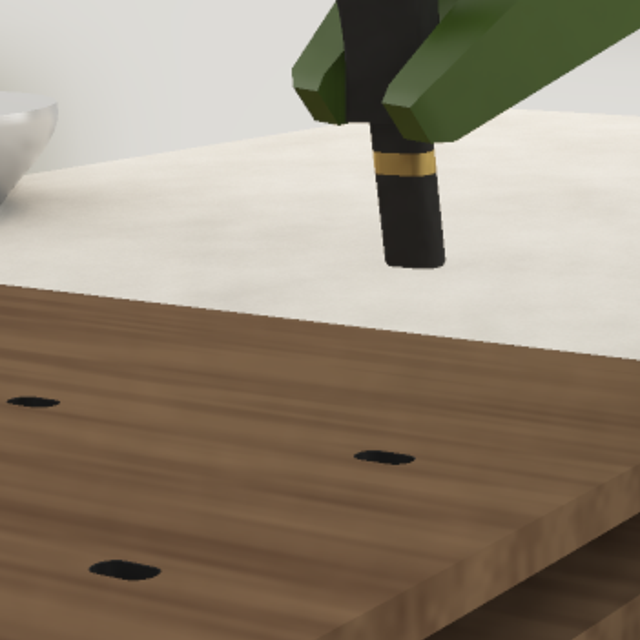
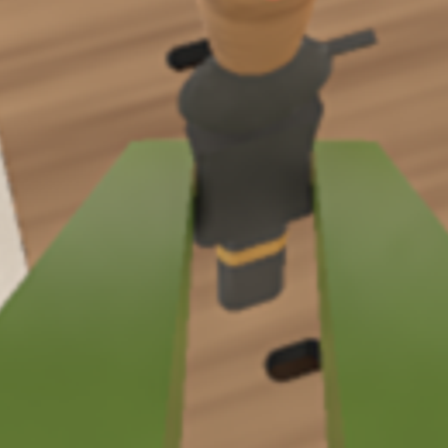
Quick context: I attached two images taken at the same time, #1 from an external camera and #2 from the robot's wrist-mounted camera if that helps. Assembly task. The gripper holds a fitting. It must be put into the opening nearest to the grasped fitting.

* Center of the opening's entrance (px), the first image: (384, 457)
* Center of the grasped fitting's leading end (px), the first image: (415, 264)
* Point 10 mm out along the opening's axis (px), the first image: (379, 370)
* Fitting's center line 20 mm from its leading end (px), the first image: (395, 74)
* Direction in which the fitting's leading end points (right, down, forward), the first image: [0.06, 0.93, 0.37]
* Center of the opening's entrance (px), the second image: (296, 360)
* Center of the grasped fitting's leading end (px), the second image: (250, 291)
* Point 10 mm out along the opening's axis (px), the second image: (301, 326)
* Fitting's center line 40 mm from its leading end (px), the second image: (256, 61)
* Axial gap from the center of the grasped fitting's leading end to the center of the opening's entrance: 22.4 mm
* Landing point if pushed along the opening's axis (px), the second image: (244, 370)
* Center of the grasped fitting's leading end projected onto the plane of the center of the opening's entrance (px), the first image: (425, 466)
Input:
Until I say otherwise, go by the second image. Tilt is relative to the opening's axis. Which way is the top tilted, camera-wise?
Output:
Away from the camera.
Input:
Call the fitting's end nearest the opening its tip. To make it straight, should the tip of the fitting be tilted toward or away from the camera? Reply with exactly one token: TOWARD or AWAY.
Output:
AWAY
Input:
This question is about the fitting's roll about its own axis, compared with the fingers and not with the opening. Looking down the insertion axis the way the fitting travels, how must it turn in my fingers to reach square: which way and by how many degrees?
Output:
Clockwise, 19 degrees
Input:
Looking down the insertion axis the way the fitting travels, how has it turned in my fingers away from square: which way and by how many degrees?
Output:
Counterclockwise, 19 degrees
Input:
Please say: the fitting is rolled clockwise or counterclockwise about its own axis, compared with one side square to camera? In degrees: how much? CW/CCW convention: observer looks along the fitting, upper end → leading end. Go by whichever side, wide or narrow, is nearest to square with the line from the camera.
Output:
Counterclockwise, 20 degrees
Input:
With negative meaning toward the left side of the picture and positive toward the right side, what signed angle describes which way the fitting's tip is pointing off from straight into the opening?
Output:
+2°
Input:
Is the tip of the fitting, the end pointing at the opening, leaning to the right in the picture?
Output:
Yes
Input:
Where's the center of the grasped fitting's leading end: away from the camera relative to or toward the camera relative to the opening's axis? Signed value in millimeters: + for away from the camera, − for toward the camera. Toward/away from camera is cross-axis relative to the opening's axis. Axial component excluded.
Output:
-1.9
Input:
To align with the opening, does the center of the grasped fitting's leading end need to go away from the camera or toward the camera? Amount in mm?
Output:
Away, 1.9 mm
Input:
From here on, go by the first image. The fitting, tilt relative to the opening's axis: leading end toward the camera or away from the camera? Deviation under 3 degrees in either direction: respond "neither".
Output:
Away
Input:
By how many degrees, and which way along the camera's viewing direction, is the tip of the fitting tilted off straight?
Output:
4° away from the camera
